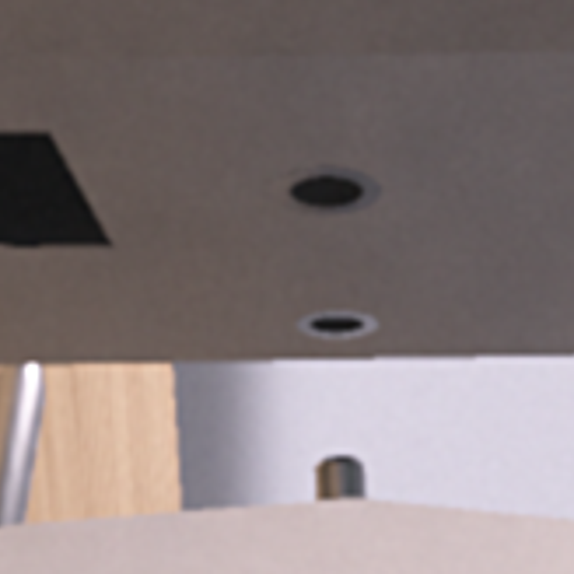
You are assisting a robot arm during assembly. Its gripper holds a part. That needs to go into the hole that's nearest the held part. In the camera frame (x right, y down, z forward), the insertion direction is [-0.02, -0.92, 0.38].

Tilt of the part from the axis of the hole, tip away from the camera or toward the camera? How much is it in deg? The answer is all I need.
0°
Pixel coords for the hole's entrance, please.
(337, 324)
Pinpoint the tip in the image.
(338, 459)
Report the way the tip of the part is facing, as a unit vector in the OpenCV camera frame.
[-0.07, -0.92, 0.38]
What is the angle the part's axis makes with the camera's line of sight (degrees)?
78
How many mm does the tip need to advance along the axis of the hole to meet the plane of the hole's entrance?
14.9 mm
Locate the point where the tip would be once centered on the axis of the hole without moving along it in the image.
(338, 456)
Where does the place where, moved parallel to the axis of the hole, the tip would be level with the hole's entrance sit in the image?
(337, 328)
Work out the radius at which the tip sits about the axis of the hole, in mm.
1.5
